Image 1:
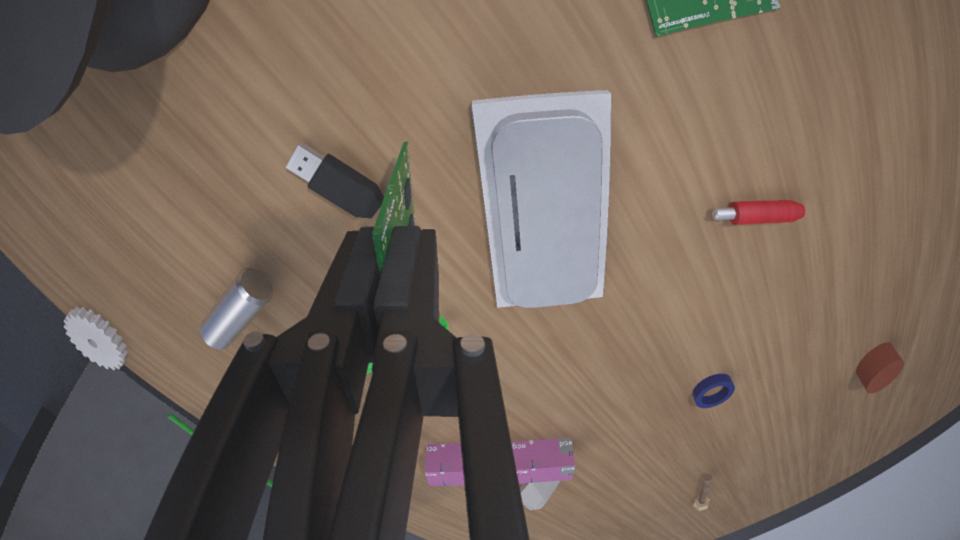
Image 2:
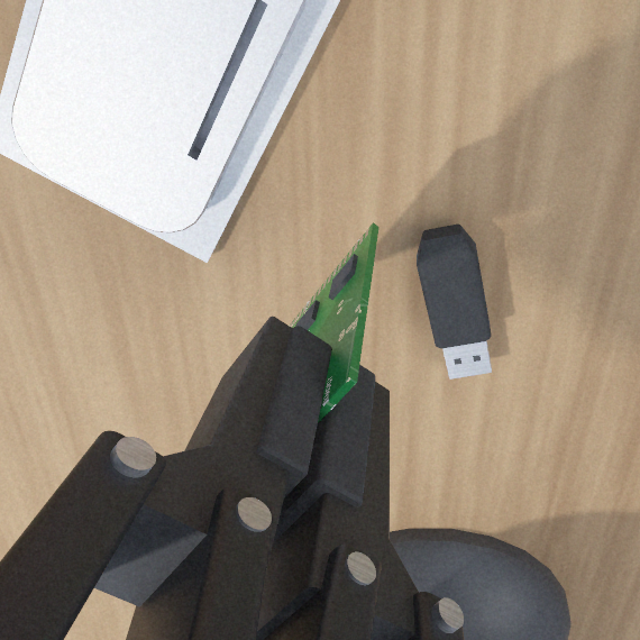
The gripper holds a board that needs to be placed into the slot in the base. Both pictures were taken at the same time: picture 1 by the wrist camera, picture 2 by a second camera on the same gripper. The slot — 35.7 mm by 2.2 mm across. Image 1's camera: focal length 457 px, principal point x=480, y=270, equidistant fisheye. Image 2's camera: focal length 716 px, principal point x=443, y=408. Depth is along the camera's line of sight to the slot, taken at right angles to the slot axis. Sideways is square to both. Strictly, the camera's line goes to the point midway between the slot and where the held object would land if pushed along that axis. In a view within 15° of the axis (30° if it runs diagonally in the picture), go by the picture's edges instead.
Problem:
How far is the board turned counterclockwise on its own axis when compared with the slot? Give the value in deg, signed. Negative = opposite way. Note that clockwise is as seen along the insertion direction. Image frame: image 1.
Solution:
-6
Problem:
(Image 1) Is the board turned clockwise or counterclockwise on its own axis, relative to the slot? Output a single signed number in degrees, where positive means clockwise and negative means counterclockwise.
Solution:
+6
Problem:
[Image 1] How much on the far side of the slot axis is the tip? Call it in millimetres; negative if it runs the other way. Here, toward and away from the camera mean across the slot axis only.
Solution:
-16.5
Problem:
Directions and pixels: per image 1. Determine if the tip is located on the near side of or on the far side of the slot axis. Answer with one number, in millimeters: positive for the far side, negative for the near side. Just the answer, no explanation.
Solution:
-16.5
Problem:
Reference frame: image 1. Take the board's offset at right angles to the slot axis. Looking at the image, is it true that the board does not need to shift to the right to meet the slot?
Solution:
No
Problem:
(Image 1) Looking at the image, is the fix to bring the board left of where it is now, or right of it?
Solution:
The fix is to bring it right.
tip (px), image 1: x=409, y=186
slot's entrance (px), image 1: x=515, y=215
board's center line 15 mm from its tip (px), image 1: x=404, y=207
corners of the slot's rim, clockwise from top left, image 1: x=509, y=175, x=515, y=174, x=521, y=250, x=516, y=251
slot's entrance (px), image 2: x=225, y=84
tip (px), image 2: x=329, y=280
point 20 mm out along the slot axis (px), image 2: x=200, y=112
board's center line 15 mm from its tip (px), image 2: x=321, y=314
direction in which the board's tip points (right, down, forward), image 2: [-0.01, -0.62, 0.79]
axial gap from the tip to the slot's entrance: 9.5 mm
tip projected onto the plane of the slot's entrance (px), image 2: x=334, y=261
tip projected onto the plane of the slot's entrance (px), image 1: x=412, y=174
